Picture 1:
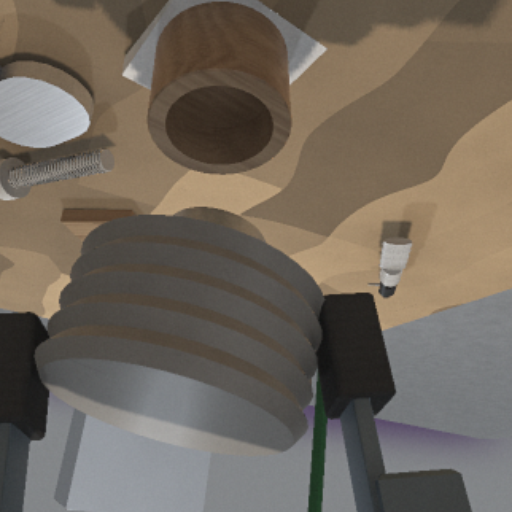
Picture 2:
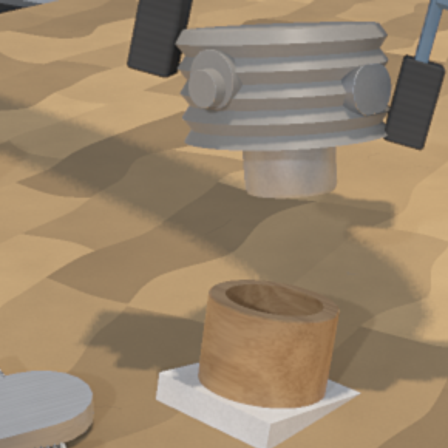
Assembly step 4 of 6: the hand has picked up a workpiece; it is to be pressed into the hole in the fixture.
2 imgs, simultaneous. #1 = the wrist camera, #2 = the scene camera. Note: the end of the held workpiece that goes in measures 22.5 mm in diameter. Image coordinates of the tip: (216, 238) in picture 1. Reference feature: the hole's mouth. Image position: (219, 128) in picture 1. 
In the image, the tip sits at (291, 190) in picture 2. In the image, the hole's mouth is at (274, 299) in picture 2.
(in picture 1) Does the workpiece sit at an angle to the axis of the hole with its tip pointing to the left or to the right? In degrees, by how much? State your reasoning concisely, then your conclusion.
Tip at (216, 238)
30 mm back along its center line: (178, 370)
If it were straight, that would be at (212, 375)
The difference has a component of 34.2 px to the left
At about 5.46 px/mm, that's 34.2 / 5.46 = 6.3 mm
Its rear end leans asin(6.3 / 30) = 12° that way, so its tip points to the right
So: 12° right
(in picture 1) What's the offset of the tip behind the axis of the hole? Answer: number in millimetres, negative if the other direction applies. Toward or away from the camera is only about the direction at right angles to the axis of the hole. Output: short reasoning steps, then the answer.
Picture 1: tip at (216, 238), hole at (219, 128)
Picture 2: tip at (291, 190), hole at (274, 299)
Let g be the gap along the axis, d the offset away from picture 1's camera, and s the offset to the right in picture 1
s ≈ 0.2 mm
In picture 1 it looks 22.6 mm out along the axis: 0.71 g + 0.7 d = 22.6
In picture 2 it looks 27.1 mm out along the axis: 0.96 g - 0.28 d - 0.02 s = 27.1
Solving: g = 29.1 mm, d = 2.8 mm
So: 2.8
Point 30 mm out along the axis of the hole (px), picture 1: (215, 234)
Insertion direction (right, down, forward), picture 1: [0.02, -0.86, 0.51]
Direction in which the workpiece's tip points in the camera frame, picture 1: [0.23, -0.83, 0.51]
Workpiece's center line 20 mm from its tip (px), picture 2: (286, 106)
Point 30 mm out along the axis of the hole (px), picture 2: (292, 184)
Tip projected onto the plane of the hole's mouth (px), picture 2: (274, 302)
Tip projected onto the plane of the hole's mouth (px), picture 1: (220, 137)
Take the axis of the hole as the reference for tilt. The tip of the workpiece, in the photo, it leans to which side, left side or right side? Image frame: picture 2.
right
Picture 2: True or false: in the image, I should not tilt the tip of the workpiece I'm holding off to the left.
False
